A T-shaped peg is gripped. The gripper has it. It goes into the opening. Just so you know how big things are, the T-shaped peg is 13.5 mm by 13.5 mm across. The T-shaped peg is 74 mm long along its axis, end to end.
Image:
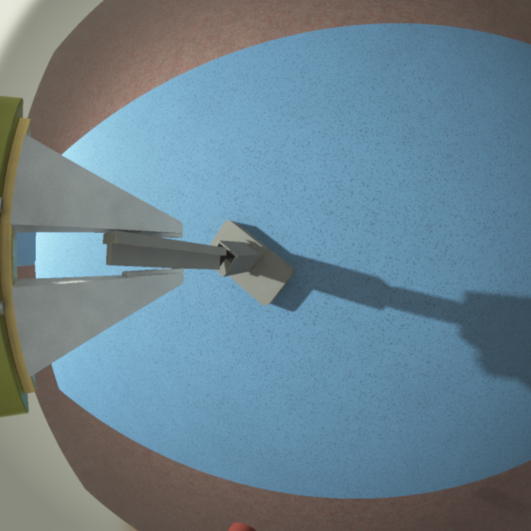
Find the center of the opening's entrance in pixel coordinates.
(221, 258)
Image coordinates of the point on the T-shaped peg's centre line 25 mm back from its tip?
(189, 256)
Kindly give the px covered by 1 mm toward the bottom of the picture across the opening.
1.6
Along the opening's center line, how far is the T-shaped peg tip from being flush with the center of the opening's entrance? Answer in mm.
2.7 mm
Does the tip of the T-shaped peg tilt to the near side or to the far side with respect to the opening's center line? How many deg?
7 degrees to the near side
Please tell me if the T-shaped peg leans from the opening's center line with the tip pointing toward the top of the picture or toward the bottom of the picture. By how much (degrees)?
5 degrees down
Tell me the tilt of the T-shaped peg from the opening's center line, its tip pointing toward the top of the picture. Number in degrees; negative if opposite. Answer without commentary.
-5
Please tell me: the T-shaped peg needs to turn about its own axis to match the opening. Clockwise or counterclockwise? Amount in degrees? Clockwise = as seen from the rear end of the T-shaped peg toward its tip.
38 degrees clockwise
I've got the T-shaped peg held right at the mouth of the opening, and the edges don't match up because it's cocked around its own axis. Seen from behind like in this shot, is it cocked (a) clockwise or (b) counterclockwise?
b
